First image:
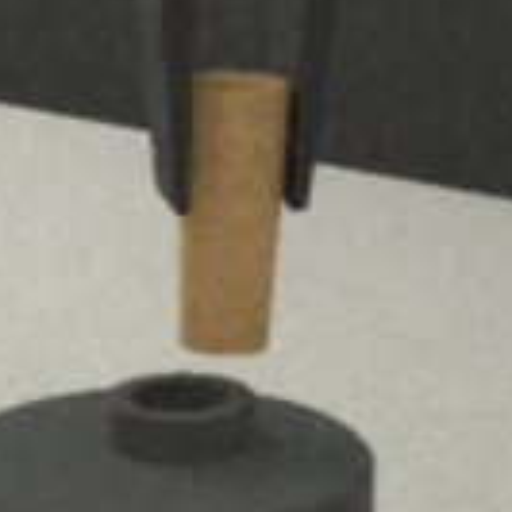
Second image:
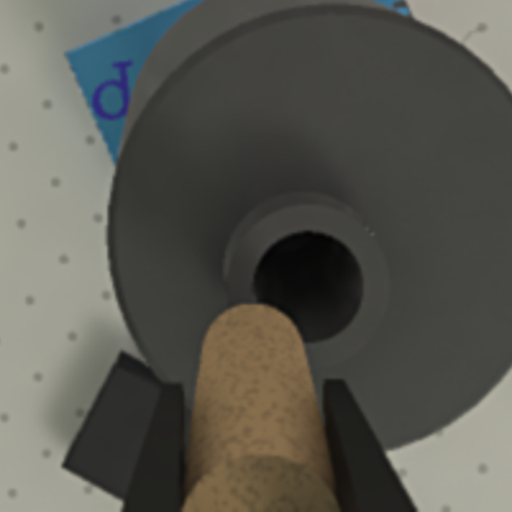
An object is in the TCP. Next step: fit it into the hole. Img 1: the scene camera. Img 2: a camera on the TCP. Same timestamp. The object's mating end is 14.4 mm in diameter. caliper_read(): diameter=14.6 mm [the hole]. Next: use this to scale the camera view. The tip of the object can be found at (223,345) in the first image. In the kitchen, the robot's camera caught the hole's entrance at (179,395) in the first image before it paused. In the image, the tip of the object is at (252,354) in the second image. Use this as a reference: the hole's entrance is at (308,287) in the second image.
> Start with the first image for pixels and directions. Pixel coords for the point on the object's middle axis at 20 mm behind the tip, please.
(229,207)

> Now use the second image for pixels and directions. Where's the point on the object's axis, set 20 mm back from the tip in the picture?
(256,436)

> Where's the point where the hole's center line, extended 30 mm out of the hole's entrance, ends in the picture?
(345,387)

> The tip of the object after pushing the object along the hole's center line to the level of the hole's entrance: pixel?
(250,338)

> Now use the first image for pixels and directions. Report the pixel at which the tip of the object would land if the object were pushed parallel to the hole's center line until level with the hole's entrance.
(224,378)

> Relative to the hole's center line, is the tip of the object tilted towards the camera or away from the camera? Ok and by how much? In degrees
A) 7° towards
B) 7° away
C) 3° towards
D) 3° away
C

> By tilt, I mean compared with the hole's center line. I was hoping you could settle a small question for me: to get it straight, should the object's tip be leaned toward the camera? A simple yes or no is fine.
No

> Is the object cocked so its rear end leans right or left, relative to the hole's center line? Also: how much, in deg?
3° right

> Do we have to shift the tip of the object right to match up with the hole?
no

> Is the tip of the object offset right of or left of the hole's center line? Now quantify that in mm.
6.4 mm right

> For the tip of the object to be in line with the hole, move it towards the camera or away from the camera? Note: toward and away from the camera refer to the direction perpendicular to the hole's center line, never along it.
towards

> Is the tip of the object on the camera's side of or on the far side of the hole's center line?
far side

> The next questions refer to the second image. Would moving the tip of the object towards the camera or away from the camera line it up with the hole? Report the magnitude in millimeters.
4.4 mm towards

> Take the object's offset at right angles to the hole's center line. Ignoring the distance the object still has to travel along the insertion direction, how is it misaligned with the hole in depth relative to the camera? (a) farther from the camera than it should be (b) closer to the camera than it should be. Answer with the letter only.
a
